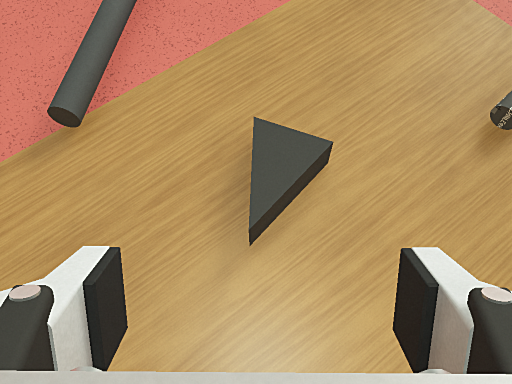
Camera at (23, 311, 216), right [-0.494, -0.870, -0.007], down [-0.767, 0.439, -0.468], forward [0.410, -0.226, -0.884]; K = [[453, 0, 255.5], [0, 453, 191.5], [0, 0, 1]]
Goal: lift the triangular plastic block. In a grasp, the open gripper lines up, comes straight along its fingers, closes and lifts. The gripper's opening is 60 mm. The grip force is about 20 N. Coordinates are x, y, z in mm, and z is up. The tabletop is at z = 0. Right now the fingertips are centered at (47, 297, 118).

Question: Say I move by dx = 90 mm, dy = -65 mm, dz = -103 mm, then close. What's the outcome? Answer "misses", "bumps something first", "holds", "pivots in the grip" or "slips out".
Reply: holds

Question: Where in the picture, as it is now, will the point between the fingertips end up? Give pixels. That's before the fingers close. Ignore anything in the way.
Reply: (280, 138)

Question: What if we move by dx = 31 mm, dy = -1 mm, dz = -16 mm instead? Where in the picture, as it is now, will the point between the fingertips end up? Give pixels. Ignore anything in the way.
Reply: (208, 208)

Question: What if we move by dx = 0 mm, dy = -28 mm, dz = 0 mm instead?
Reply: (363, 230)

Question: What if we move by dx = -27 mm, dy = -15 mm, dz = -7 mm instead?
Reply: (383, 370)

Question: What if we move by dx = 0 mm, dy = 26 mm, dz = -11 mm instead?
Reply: (161, 357)
